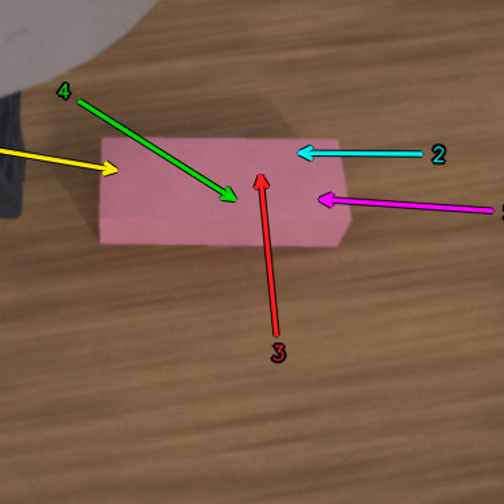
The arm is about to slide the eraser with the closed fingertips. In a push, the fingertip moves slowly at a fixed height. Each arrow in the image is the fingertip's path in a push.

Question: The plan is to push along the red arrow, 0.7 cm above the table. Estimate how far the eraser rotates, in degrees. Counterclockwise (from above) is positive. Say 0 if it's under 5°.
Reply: 42
